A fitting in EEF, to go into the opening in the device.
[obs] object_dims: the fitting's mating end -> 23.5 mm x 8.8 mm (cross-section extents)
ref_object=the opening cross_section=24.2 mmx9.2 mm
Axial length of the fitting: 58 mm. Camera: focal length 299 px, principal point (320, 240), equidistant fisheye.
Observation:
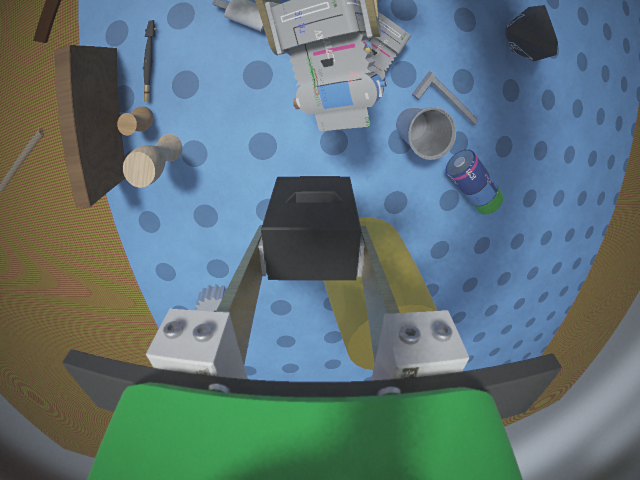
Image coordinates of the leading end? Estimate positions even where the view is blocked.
(347, 126)

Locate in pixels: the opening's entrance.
(314, 196)

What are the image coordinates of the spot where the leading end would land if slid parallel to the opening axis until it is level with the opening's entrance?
(344, 185)

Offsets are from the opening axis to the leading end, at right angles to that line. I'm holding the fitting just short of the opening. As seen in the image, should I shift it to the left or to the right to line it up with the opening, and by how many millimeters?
To the left, 13.6 mm

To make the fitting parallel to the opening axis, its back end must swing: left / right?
Right

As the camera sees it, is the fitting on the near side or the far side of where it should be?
the far side

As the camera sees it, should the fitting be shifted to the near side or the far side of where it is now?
the near side

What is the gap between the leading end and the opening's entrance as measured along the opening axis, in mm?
28.8 mm

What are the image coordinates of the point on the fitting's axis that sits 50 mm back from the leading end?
(320, 14)

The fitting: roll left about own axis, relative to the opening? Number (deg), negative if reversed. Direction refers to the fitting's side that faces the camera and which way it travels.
24
